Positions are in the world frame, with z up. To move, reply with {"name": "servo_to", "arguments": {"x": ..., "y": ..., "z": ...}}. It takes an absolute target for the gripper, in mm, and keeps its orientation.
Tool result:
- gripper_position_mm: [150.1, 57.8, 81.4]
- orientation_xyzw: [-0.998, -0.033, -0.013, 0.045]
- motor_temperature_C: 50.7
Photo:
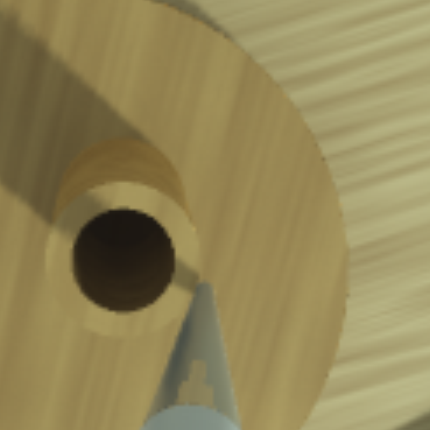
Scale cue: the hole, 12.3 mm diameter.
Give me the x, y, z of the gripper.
[150.1, 57.8, 81.4]
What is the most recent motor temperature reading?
50.7 C
